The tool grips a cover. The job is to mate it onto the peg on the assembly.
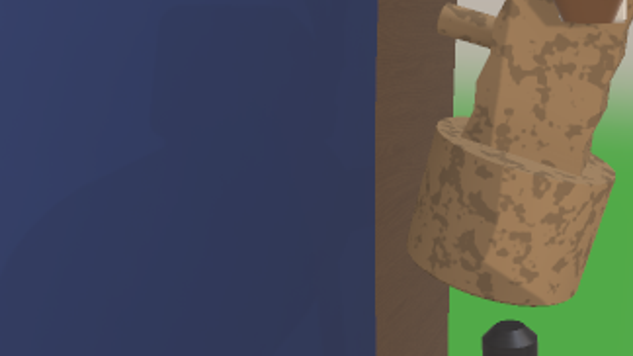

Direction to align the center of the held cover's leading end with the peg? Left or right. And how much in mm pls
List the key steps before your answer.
Leading end at (491, 265), peg at (509, 325)
Gap along the axis ≈ 5.7 mm
Pushed straight on, it lands at (493, 320)
Its miss has a component of 15.9 px left
Scale that way ≈ 10.34 px/mm
Offset = 15.9 / 10.34 = 1.5 mm
Answer: 1.5 mm right
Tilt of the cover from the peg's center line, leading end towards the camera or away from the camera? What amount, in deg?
4° away
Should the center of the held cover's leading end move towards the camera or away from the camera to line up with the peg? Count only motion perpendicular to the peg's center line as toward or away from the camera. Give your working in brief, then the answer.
Leading end at (491, 265), peg at (509, 325)
Gap along the axis ≈ 5.7 mm
Pushed straight on, it lands at (493, 320)
Its miss has a component of 5.1 px away from the camera
Scale that way ≈ 3.81 px/mm
Offset = 5.1 / 3.81 = 1.3 mm
Answer: towards
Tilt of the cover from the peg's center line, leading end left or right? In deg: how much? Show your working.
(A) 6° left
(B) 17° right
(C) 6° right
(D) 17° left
Leading end at (491, 265)
20 mm back along its center line: (553, 64)
If it were straight, that would be at (487, 53)
The difference has a component of 65.2 px right
At about 11.32 px/mm, that's 65.2 / 11.32 = 5.8 mm
Its rear end leans asin(5.8 / 20) = 17° that way, so its leading end points left
Answer: D
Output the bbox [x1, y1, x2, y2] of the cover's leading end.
[405, 228, 576, 308]
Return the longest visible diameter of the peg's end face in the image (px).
30
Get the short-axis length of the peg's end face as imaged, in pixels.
11
